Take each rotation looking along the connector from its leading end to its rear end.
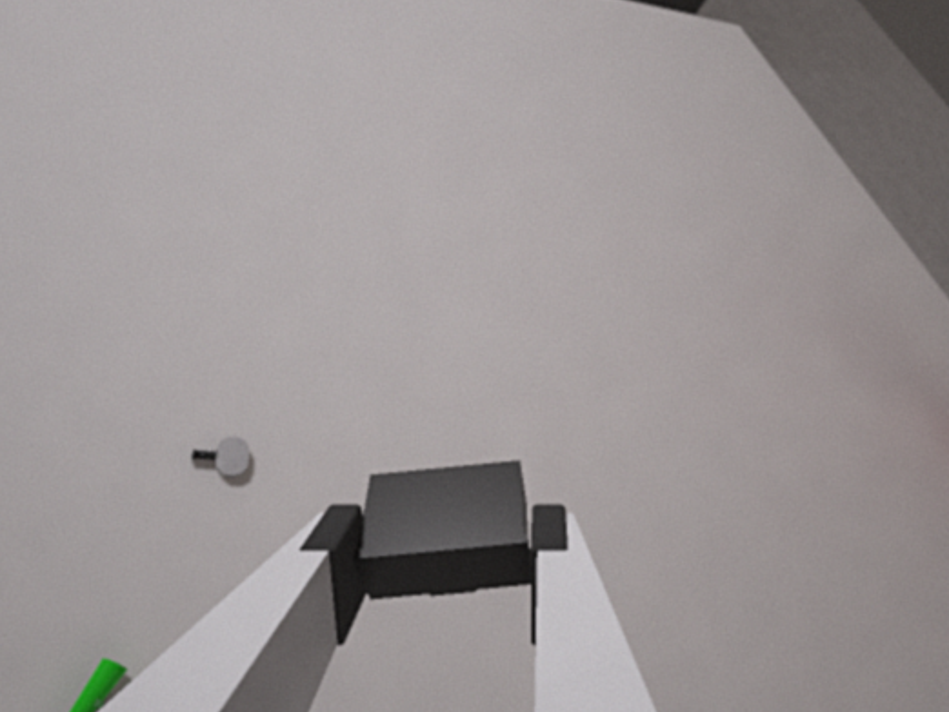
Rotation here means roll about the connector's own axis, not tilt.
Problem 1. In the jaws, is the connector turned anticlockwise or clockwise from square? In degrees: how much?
5° clockwise

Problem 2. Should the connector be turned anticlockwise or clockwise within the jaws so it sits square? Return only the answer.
anticlockwise
